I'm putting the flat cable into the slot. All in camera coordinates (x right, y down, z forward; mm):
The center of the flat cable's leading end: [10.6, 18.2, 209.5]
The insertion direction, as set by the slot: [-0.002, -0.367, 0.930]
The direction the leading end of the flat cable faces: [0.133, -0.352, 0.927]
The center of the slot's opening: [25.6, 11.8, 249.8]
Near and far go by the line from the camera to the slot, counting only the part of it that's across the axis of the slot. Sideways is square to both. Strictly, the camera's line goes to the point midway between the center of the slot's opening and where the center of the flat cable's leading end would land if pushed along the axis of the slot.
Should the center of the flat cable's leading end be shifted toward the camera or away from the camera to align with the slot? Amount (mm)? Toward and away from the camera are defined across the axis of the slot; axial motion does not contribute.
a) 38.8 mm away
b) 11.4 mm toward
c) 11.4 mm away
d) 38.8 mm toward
c
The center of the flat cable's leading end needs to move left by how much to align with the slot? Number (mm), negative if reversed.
-13.2
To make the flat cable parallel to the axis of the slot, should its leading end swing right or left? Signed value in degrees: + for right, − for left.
-7
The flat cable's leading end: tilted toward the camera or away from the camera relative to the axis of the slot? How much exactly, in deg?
Away, 2°
